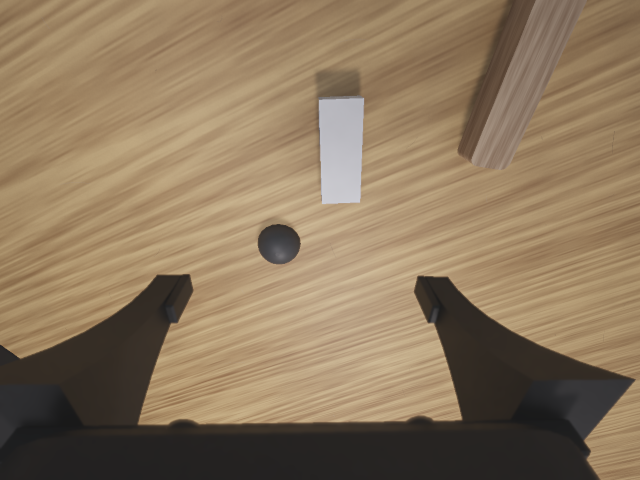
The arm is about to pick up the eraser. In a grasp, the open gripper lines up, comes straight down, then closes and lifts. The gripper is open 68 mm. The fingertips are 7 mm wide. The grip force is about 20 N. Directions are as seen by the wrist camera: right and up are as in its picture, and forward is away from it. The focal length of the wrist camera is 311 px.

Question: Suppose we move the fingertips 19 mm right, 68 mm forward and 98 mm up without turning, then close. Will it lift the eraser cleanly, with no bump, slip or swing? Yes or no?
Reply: No

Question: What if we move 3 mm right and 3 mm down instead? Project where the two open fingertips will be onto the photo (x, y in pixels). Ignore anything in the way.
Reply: (201, 291) and (423, 292)

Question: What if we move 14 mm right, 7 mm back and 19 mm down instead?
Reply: (233, 355) and (471, 354)

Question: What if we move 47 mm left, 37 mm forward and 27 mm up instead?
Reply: (117, 205) and (280, 207)

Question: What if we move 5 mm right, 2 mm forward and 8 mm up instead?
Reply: (211, 253) and (429, 256)
